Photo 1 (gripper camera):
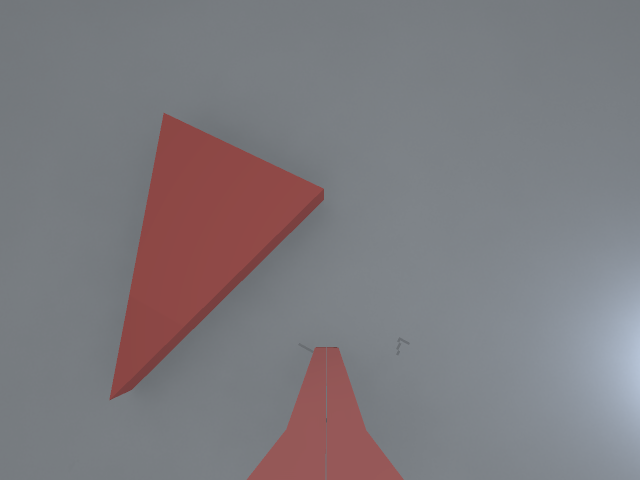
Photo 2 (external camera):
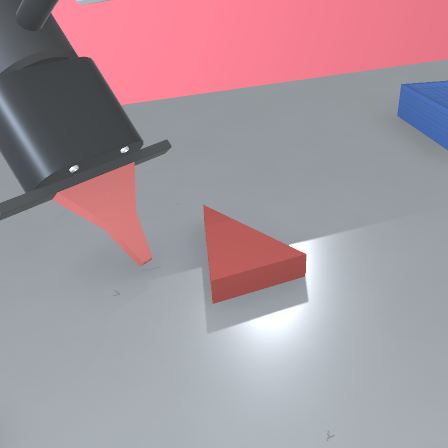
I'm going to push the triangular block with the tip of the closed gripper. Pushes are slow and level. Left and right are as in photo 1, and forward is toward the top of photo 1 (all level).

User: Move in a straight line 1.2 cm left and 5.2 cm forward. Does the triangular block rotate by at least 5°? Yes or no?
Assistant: Yes

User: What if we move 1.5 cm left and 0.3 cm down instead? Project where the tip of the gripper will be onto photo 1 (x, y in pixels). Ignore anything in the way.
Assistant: [278, 350]
